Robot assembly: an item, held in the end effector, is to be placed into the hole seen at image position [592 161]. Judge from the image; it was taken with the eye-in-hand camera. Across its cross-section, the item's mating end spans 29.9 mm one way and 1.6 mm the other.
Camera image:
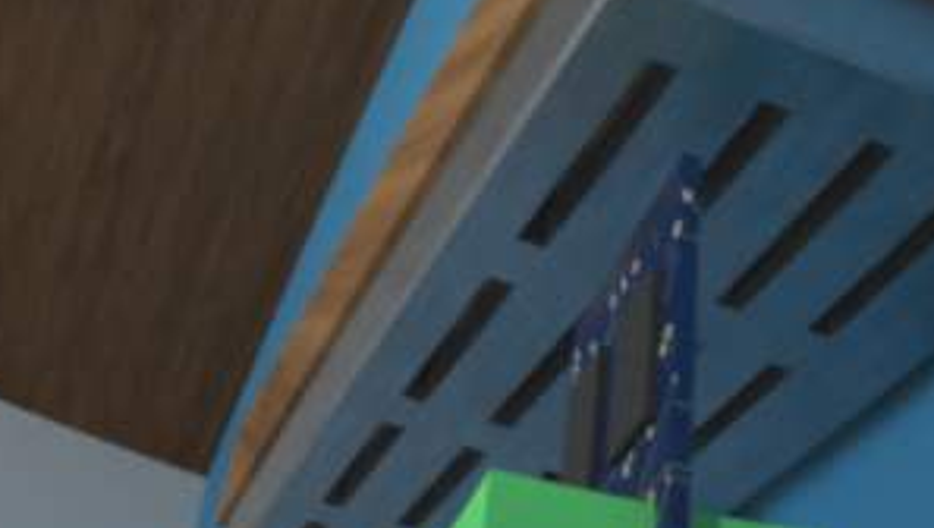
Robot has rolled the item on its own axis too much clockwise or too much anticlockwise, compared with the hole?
anticlockwise
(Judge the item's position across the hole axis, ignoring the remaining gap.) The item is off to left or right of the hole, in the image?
Right
